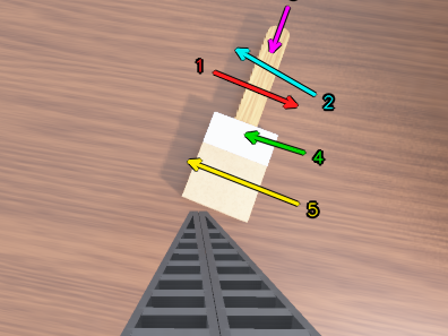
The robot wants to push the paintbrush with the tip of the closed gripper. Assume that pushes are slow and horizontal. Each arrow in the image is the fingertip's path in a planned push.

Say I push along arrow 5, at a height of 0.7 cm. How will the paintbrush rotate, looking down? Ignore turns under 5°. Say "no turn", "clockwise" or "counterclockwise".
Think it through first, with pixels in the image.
The push goes from (297, 203) to (189, 161).
In the image, it goes mostly left.
The center of mass is at (241, 133).
The push's line passes below the center of mass.
Pushing left, below the center of mass, turns it clockwise.
Answer: clockwise
